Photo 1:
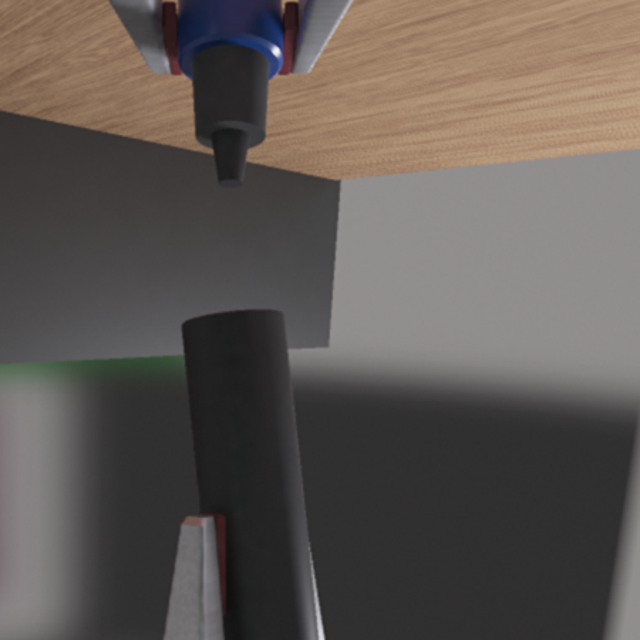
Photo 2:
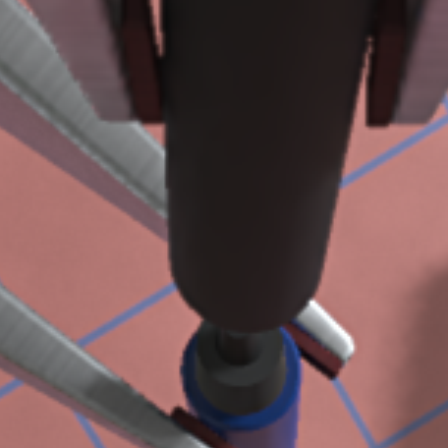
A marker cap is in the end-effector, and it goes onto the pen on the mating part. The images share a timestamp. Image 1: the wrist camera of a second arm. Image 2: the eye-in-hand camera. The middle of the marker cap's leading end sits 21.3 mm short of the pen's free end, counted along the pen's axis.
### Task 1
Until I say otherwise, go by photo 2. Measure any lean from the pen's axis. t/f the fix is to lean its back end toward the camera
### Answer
true
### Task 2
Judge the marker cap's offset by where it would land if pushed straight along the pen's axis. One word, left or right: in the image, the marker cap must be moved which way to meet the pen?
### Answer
left
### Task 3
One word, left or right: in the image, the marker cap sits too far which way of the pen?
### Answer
right
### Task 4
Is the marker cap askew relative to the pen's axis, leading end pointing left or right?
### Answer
Left
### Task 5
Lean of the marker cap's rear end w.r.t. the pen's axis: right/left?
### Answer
Right
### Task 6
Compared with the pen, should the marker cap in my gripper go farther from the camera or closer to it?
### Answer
It should go farther from the camera.
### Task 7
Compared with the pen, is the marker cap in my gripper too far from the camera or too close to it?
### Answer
It's too close to the camera.
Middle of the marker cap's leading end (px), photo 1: (232, 319)
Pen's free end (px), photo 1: (230, 183)
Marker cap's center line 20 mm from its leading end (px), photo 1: (245, 443)
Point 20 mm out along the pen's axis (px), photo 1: (230, 309)
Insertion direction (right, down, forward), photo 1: [0.00, -1.00, 0.03]
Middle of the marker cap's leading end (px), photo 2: (246, 259)
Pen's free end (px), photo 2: (237, 322)
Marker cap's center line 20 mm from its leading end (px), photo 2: (254, 156)
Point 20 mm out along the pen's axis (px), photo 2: (233, 258)
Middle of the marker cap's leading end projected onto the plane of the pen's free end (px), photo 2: (249, 327)
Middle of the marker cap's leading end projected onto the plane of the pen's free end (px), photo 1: (232, 187)
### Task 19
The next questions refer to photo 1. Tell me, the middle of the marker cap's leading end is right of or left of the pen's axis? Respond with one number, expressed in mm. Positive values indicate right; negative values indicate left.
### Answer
0.3
